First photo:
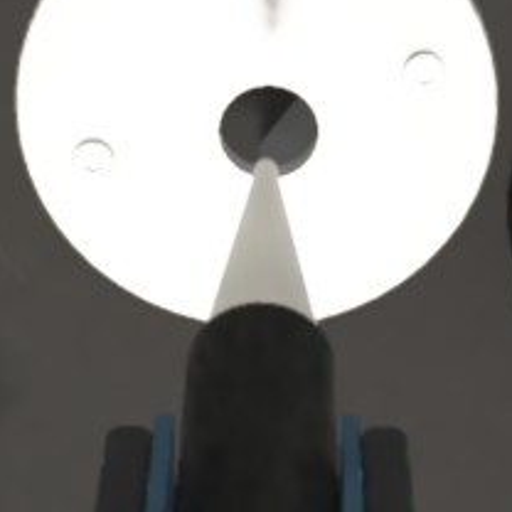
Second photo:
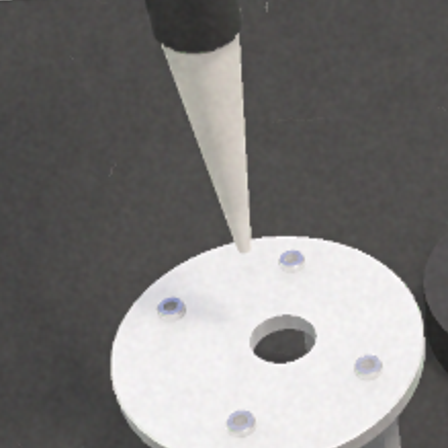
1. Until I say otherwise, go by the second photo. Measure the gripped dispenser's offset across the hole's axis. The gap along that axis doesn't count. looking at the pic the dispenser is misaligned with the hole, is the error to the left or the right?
to the left

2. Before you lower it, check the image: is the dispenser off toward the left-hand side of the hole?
Yes

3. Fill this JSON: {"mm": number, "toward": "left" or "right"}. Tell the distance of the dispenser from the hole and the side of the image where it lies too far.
{"mm": 3.3, "toward": "left"}

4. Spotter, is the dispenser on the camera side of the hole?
No
